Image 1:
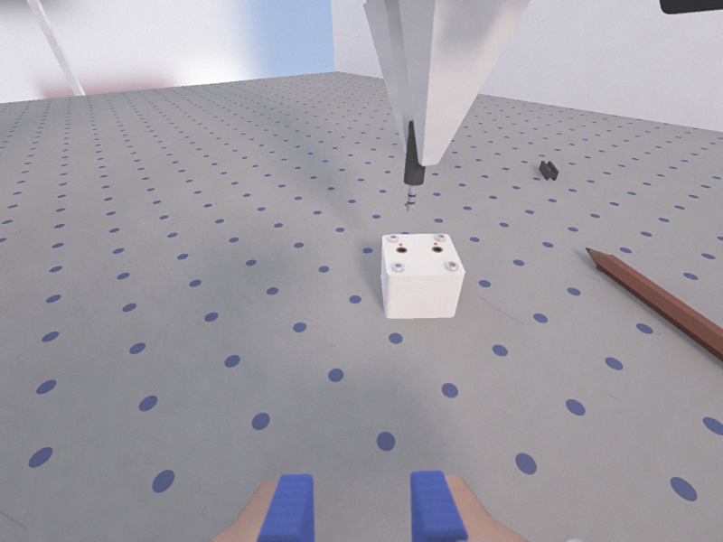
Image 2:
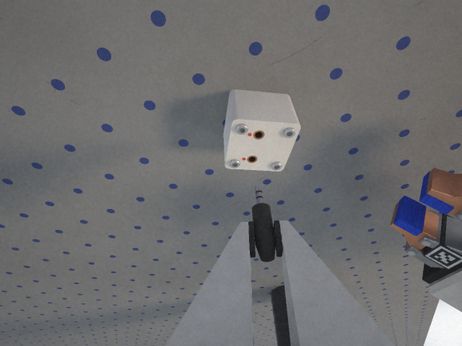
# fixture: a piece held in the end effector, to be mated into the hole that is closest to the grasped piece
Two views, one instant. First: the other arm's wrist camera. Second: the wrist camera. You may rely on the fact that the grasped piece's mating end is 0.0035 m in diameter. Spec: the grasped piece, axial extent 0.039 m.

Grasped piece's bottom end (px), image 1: x=410, y=211
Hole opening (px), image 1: x=401, y=250
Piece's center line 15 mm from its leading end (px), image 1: x=413, y=179
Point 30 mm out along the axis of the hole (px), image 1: x=406, y=195
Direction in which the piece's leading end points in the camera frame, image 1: [-0.01, 0.80, 0.60]
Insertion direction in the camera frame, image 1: [0.01, 0.79, 0.62]
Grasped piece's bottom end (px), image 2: x=258, y=186
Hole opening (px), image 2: x=252, y=159
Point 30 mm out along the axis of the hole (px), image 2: x=258, y=201
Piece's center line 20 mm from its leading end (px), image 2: x=262, y=219
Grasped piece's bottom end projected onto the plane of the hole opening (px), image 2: x=253, y=156
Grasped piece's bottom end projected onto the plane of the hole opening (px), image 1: x=406, y=250

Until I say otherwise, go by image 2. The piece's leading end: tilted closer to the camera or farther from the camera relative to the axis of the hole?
Farther

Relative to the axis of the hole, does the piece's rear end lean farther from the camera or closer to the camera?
Closer

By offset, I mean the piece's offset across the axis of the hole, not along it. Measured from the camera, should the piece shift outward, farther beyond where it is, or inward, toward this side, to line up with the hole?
Outward

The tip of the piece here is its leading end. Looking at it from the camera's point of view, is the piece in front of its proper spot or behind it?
front

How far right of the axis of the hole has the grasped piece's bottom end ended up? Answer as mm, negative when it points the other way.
1.0
